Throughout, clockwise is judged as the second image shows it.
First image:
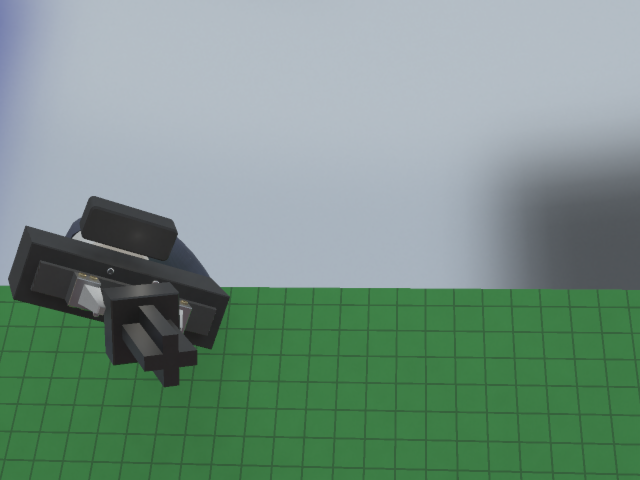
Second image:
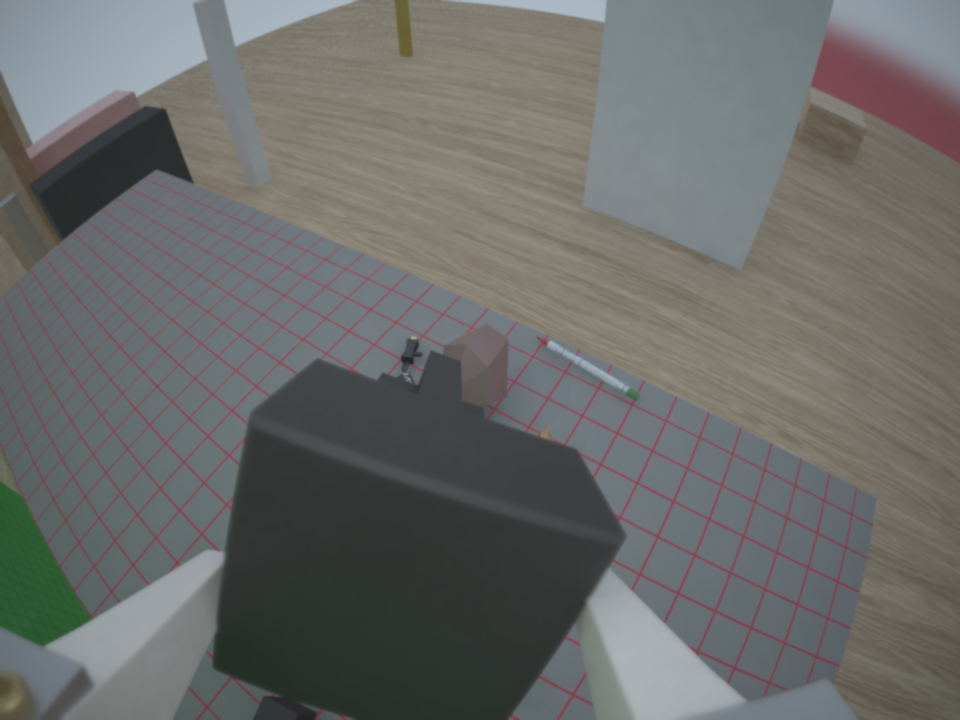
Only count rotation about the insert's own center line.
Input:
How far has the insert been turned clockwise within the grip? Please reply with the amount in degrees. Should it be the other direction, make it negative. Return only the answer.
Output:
21
